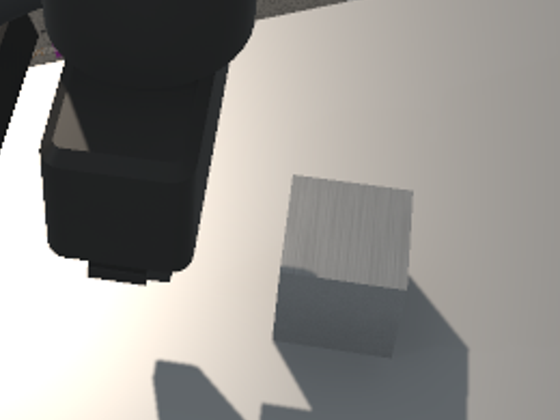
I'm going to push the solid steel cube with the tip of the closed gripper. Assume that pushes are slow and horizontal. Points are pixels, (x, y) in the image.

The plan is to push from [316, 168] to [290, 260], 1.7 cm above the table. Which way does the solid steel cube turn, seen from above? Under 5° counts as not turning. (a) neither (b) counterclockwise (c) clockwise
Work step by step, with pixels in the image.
In the image, it goes mostly down.
The center of mass is at [342, 266]. Projected to the push's height, it's at [340, 275].
The push's line passes left of the center of mass.
Pushing down, left of the center of mass, turns it counterclockwise.
Answer: b
